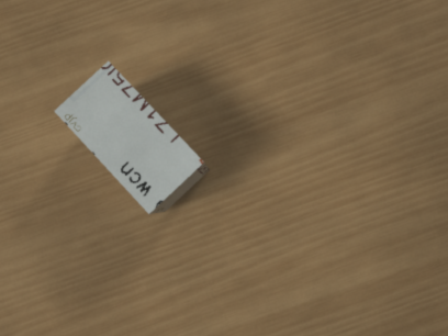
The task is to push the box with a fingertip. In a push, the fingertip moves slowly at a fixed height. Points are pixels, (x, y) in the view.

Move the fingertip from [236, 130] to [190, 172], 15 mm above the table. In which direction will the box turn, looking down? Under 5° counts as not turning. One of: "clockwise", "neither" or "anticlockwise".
clockwise
